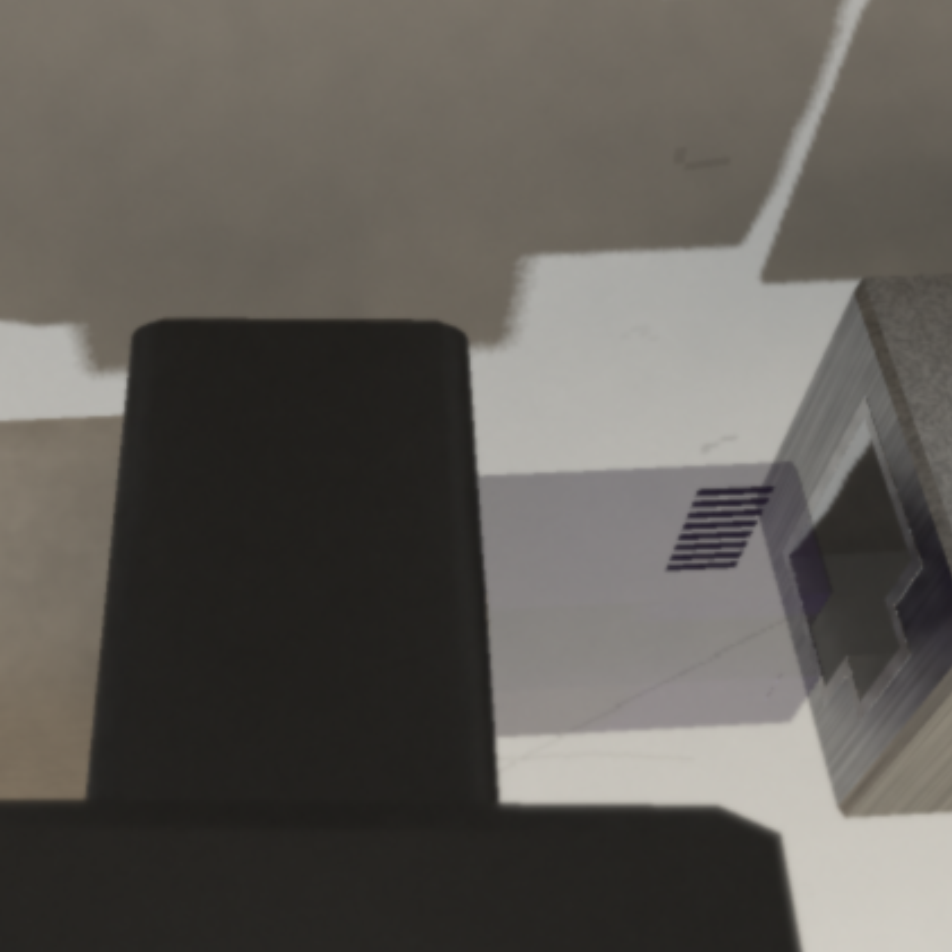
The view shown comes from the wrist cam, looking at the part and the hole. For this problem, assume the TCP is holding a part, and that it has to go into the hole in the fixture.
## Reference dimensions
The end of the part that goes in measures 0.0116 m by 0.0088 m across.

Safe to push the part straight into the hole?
Not yet. Move the part 0.13 cm toward the top of the picture and 0.32 cm to the near side. Then guide it straight in.
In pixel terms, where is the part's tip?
(780, 589)
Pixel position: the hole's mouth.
(844, 558)
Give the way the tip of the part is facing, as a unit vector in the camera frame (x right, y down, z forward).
[1.00, -0.04, 0.03]
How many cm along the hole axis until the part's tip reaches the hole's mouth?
0.19 cm
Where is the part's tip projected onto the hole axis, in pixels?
(802, 560)
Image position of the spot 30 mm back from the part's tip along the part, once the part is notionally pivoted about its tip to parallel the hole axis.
(131, 621)
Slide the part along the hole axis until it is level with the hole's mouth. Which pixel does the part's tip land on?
(821, 587)
